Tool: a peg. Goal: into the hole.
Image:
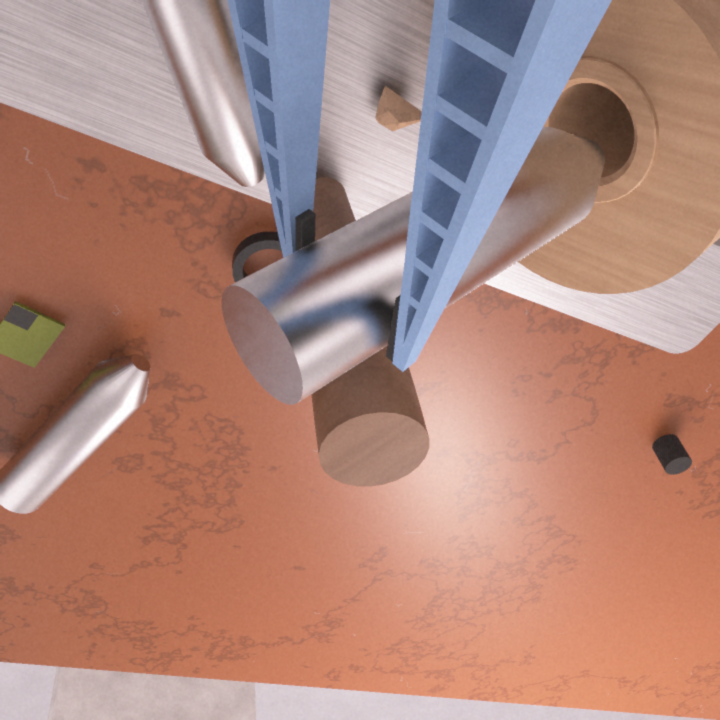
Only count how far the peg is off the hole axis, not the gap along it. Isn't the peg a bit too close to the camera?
Yes

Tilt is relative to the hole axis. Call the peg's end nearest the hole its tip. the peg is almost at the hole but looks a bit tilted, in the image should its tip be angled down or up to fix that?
its tip should be angled up.

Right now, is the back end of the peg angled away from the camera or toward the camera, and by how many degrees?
Away from the camera, 2 degrees

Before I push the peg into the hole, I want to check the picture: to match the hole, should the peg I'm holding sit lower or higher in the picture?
higher

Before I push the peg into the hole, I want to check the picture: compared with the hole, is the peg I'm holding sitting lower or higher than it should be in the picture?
lower

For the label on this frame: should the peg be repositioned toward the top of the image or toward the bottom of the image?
Top
